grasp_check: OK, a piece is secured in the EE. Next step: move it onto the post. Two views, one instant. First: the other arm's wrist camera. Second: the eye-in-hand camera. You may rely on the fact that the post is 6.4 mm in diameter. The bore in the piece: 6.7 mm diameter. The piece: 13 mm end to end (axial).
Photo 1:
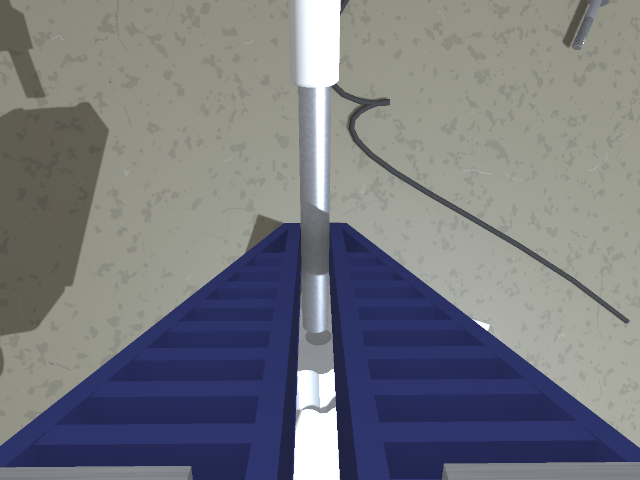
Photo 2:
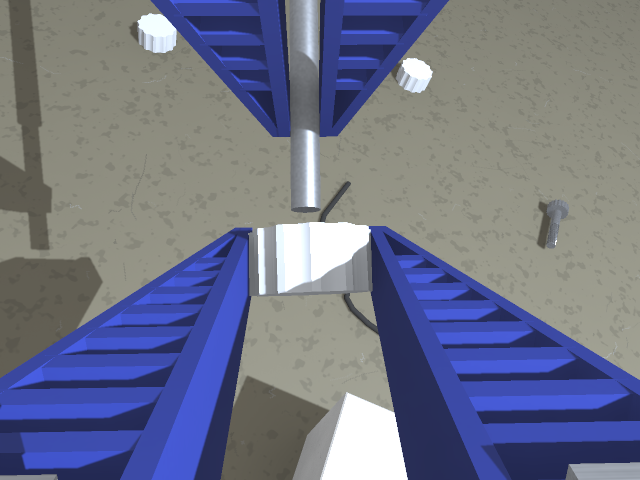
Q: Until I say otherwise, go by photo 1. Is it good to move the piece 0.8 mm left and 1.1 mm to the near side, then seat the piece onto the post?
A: Yes. It's already straight, so go ahead.
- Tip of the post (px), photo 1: [315, 324]
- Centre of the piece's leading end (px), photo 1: [318, 336]
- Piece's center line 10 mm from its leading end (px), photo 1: [319, 365]
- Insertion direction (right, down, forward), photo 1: [0.00, -0.87, -0.50]
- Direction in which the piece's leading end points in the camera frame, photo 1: [-0.02, -0.86, -0.51]
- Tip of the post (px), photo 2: [305, 209]
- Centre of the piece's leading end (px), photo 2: [309, 232]
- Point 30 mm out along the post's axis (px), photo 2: [307, 352]
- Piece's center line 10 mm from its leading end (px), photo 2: [311, 278]
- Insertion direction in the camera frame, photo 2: [-0.01, -0.99, 0.15]
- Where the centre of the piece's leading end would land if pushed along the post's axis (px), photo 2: [309, 210]
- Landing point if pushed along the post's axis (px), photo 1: [318, 321]
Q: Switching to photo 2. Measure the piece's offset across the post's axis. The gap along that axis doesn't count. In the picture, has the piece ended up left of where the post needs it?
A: No
